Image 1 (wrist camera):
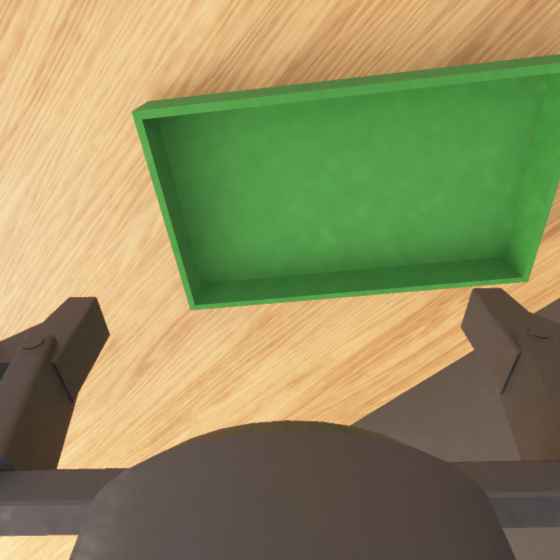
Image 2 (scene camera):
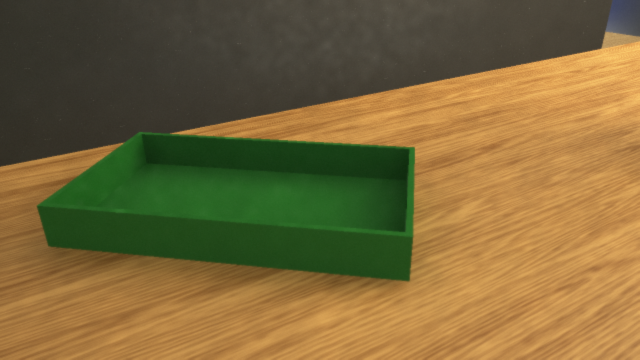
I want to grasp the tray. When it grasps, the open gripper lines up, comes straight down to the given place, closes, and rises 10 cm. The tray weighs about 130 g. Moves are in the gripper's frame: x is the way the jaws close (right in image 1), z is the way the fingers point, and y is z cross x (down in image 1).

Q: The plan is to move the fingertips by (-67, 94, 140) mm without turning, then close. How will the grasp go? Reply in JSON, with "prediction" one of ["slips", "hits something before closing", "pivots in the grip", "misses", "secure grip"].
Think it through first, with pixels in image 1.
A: Open fingertips: (119, 296) and (261, 292)
Their height above the table: 5 mm
Way in: a finger hits the tray at (261, 304).
Answer: {"prediction": "hits something before closing"}

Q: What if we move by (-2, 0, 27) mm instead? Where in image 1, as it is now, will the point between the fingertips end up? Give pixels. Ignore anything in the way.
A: (277, 262)

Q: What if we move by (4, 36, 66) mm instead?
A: (291, 283)
